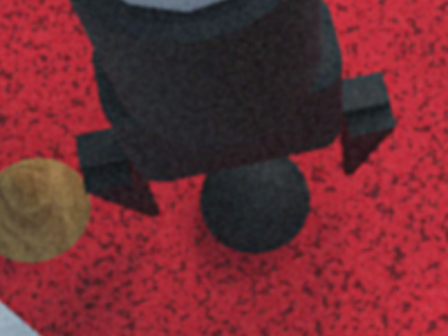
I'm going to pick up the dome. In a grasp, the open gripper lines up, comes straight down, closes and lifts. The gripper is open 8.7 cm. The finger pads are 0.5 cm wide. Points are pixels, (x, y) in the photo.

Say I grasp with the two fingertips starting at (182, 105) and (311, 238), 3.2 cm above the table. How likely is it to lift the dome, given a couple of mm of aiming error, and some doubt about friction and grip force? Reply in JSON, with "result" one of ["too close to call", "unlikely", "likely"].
{"result": "unlikely"}
